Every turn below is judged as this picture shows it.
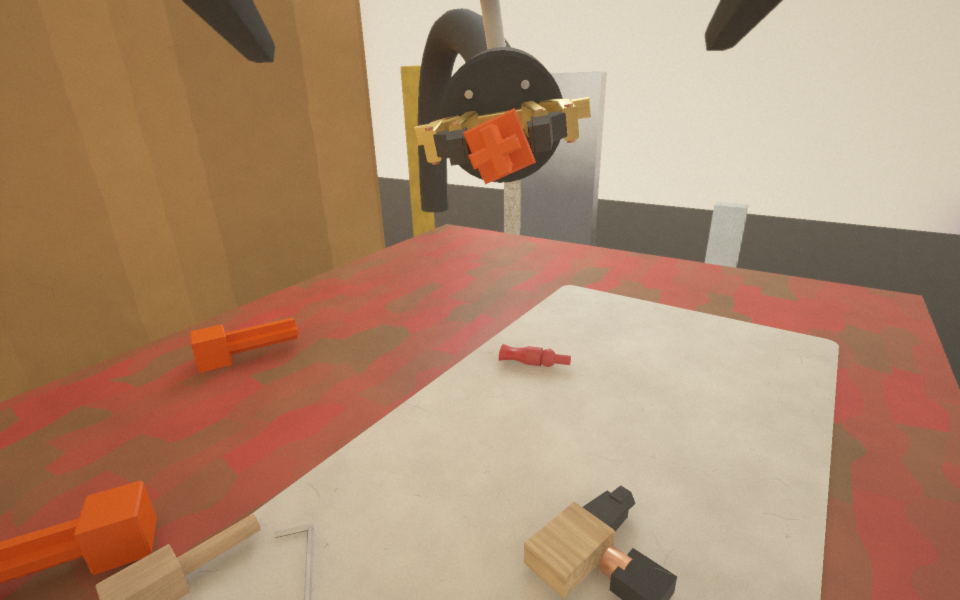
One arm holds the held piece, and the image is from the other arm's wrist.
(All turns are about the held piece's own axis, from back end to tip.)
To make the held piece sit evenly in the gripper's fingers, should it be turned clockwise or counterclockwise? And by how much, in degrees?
Clockwise, 15 deg
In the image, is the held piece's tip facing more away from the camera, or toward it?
Toward
